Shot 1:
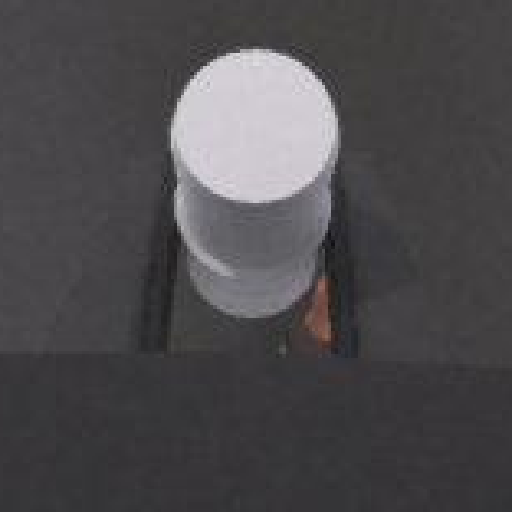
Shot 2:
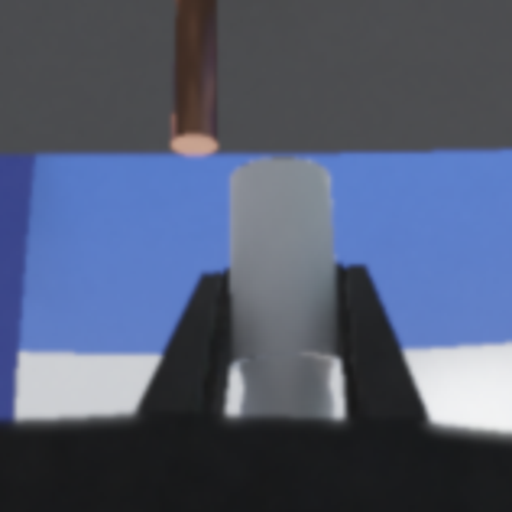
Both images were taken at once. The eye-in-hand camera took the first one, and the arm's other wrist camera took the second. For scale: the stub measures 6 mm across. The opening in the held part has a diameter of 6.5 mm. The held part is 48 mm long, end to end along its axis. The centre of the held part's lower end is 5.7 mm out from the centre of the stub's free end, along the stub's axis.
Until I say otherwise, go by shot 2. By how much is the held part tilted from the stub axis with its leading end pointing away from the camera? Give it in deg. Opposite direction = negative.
0

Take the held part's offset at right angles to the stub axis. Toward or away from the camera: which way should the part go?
Away from the camera

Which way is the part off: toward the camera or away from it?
Toward the camera, 2 mm.
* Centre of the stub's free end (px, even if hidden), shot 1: x=359, y=256
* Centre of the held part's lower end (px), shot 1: x=251, y=255
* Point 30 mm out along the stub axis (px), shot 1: x=390, y=194
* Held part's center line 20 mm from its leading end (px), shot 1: x=252, y=215
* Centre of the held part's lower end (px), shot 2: x=279, y=177
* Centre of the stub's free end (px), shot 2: x=194, y=145
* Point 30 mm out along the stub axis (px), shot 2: x=192, y=368
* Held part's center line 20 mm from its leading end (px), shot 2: x=284, y=328
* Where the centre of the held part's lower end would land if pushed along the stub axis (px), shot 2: x=278, y=137
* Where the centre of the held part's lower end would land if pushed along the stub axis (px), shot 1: x=251, y=264
